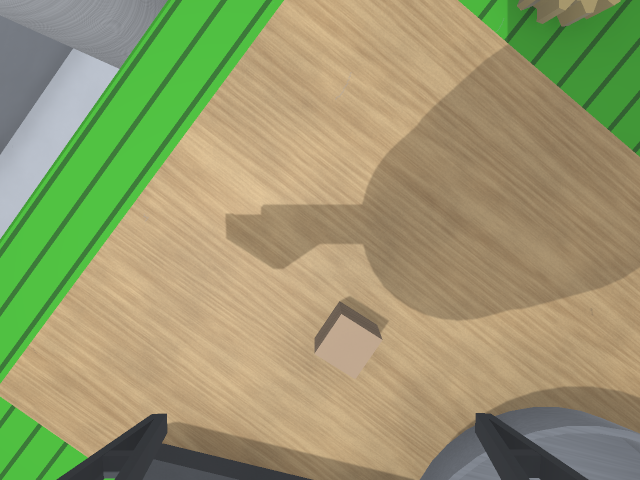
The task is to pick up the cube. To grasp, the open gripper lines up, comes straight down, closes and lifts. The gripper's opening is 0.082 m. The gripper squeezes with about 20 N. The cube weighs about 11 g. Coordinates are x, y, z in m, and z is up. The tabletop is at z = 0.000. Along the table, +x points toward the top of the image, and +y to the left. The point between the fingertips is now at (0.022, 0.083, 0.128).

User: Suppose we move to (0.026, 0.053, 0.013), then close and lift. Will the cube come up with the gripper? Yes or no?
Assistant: No
